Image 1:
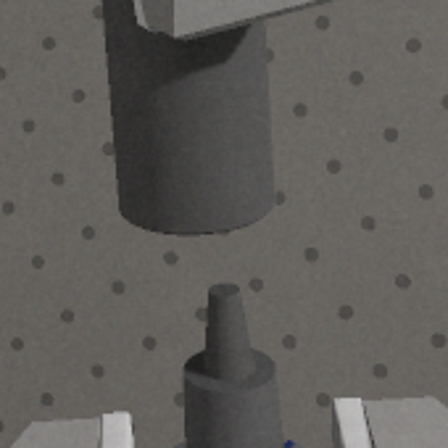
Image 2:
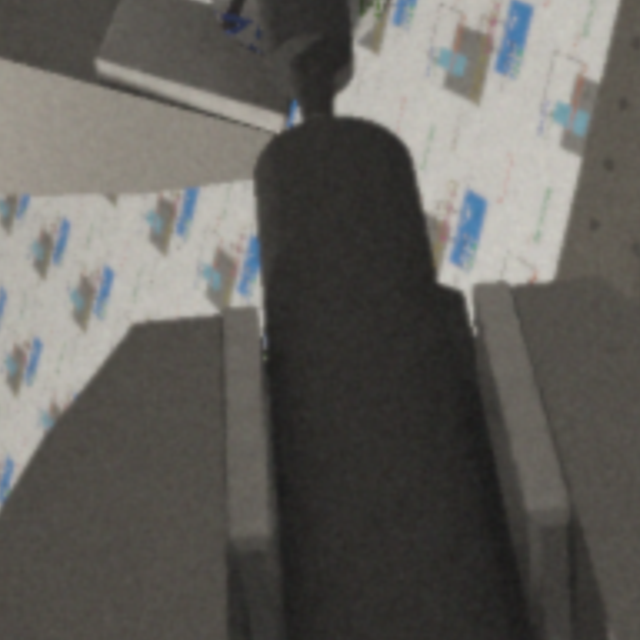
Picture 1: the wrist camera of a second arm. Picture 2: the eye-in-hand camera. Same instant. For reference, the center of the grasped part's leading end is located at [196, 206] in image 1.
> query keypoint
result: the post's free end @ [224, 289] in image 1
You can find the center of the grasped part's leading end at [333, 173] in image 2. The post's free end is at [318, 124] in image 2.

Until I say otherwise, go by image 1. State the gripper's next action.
Move the grasped part 1.6 mm right. Then push it straight on.
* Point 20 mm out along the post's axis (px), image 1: [207, 36]
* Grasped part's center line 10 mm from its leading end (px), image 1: [187, 79]
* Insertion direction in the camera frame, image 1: [0.08, 0.98, 0.19]
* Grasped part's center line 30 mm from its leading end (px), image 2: [387, 562]
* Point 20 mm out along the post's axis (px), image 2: [346, 334]
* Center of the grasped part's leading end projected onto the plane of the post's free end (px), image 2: [324, 109]
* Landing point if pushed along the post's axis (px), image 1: [202, 290]
